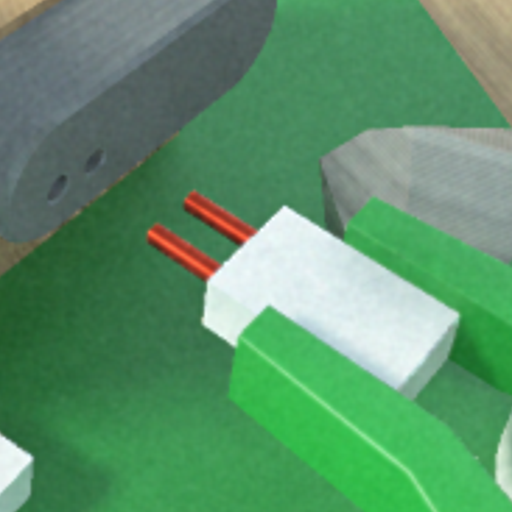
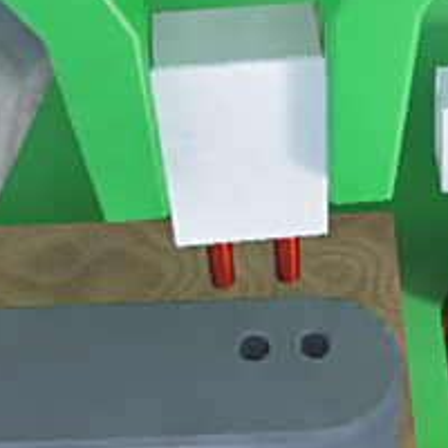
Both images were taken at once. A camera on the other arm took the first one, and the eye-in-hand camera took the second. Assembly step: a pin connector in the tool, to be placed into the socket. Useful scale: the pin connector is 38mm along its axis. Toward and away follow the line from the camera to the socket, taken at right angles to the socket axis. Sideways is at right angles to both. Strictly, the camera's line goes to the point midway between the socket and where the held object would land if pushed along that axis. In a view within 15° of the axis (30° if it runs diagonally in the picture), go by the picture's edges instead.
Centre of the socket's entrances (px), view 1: (77, 175)
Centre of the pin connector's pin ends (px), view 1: (171, 216)
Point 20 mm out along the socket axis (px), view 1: (190, 250)
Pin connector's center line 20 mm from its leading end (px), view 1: (293, 297)
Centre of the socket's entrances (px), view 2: (284, 344)
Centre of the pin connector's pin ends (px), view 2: (255, 276)
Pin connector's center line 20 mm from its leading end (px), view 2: (246, 162)
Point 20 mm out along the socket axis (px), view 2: (278, 246)
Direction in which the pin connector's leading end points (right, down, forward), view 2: [0.01, 0.68, 0.73]
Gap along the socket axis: 14.5 mm
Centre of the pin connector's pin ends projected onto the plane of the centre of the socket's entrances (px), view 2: (261, 345)
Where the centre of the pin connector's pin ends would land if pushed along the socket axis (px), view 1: (91, 164)
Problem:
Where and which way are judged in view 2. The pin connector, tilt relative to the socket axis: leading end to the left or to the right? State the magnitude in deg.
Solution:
0°
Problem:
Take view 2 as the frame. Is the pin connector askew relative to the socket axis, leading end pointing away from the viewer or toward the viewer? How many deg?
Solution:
0°
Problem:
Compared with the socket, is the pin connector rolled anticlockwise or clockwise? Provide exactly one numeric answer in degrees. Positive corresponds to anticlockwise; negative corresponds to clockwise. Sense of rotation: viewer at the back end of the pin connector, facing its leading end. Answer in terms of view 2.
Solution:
4
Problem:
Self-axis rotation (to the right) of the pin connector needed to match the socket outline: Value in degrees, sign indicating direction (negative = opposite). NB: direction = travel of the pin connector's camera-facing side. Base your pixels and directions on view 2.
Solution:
-4
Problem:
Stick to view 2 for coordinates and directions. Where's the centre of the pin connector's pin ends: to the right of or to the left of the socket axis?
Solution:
Left
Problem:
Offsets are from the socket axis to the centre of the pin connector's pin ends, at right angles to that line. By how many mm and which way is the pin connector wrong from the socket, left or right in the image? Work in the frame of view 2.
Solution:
3.1 mm left
